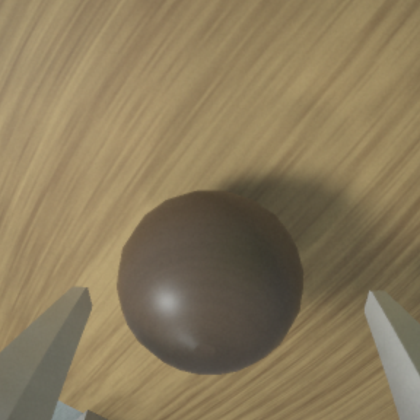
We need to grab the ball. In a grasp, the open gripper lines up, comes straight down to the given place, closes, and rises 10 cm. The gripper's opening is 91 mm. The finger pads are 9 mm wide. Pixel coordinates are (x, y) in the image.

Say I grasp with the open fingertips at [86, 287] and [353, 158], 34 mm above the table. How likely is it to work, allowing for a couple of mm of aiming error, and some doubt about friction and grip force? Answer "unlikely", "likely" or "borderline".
borderline
